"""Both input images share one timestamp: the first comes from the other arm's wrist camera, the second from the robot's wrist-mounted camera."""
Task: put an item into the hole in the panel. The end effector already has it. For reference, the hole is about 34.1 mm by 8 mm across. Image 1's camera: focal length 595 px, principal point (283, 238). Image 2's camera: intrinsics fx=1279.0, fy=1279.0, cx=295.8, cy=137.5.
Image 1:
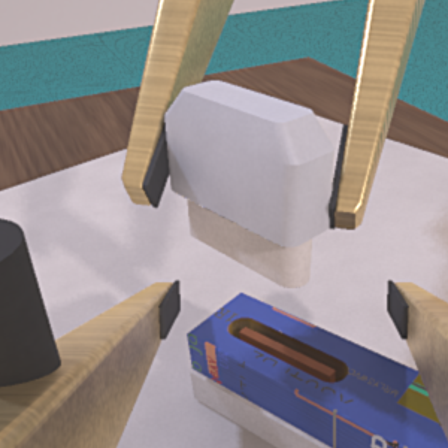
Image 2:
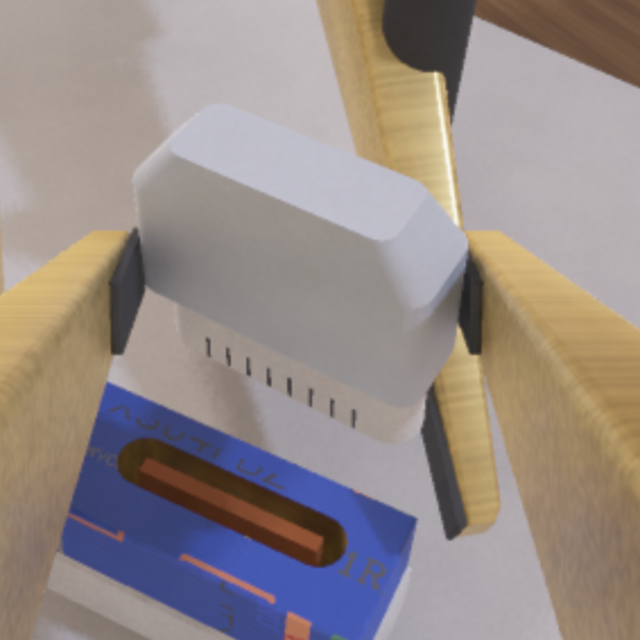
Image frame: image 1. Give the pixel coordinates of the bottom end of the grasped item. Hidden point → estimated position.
(246, 253)
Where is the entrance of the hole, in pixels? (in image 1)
(285, 347)
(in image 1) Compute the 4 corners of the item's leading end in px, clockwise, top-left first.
(183, 232), (209, 221), (316, 277), (291, 293)
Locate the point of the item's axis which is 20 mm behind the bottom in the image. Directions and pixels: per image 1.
(245, 169)
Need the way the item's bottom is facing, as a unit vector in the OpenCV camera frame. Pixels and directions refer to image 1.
[-0.02, 0.86, 0.51]
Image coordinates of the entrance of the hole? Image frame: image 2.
(229, 499)
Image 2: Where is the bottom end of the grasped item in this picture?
(295, 371)
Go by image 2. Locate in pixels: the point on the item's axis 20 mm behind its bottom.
(295, 260)
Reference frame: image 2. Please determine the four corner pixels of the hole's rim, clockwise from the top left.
(137, 429), (355, 527), (330, 576), (107, 472)
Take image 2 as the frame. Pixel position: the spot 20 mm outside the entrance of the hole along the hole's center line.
(234, 407)
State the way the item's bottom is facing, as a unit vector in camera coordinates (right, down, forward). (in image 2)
[0.00, 0.74, 0.67]
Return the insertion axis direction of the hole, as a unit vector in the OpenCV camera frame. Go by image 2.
[-0.06, 0.76, 0.65]
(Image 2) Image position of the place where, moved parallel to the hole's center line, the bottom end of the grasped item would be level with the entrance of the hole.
(284, 497)
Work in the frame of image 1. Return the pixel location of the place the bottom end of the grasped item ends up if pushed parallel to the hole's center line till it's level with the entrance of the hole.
(254, 346)
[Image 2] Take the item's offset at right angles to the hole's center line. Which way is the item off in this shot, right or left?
It's off to the right.
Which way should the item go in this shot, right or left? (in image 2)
It should go left.
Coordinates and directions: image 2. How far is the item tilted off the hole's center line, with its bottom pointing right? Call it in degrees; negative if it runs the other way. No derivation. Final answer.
3
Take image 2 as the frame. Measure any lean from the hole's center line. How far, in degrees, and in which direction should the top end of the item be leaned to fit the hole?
3° to the right
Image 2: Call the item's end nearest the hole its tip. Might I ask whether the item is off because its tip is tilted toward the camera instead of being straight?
No
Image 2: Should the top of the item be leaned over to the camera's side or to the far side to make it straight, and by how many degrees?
To the far side, 2 degrees.
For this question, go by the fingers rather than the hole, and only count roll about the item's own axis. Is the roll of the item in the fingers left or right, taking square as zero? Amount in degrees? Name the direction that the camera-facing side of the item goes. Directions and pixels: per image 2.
31° left
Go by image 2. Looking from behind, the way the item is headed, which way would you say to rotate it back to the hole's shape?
Counterclockwise.
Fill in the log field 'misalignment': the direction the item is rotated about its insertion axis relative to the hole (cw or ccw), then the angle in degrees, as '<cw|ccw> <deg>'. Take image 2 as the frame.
cw 6
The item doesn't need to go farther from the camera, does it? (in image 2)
No, it doesn't.
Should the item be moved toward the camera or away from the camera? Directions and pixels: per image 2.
toward the camera
